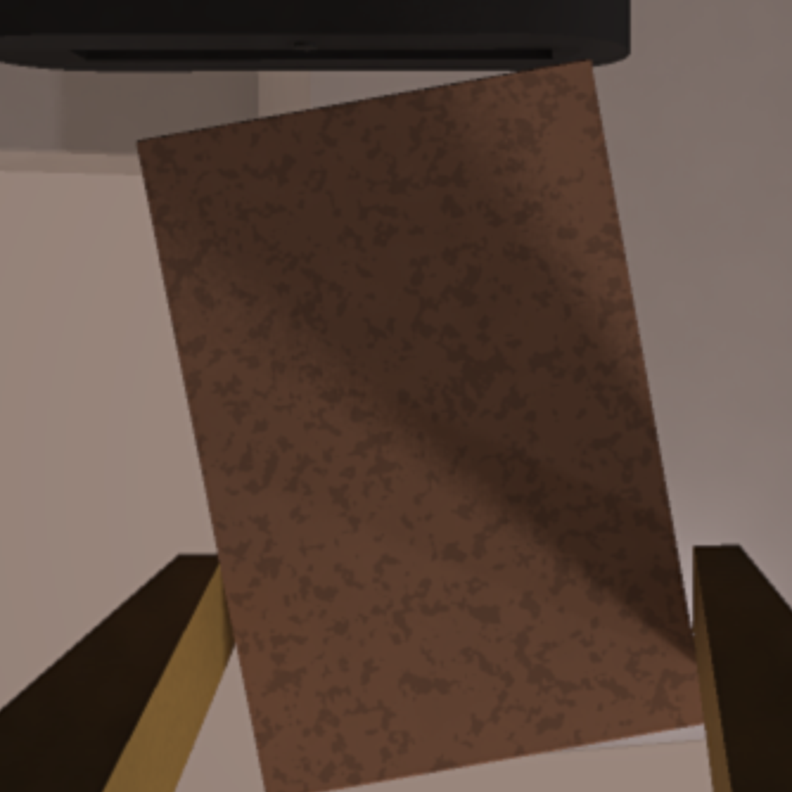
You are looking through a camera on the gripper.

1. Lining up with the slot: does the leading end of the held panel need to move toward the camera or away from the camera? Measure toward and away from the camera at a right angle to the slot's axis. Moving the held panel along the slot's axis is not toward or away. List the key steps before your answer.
Leading end at (365, 101), slot at (315, 54)
Gap along the axis ≈ 4.6 mm
Pushed straight in, it lands at (364, 47)
Its miss has a component of 8.9 px toward the camera
Scale that way ≈ 2.08 px/mm
Offset = 8.9 / 2.08 = 4.3 mm
So: Away
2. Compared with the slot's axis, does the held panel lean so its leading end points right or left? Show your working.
Leading end at (365, 101)
50 mm back along its center line: (470, 663)
If it were straight, that would be at (373, 672)
The difference has a component of 97.3 px right
At about 11.33 px/mm, that's 97.3 / 11.33 = 8.6 mm
Its back end leans asin(8.6 / 50) = 10° that way, so its leading end points left
So: Left
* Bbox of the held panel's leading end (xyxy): [135, 57, 590, 143]
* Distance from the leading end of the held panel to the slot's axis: 6.0 mm
